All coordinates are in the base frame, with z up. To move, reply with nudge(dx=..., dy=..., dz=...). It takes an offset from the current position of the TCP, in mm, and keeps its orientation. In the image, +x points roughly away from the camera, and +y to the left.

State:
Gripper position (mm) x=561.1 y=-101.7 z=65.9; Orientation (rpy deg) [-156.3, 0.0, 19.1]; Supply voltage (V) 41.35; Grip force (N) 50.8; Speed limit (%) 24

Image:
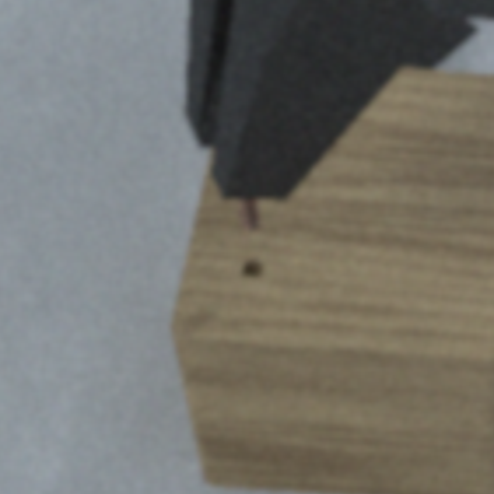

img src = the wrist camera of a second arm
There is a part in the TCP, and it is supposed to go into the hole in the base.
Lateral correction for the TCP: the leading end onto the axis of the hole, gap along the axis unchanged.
nudge(dx=0.9, dy=0.9, dz=0.0)
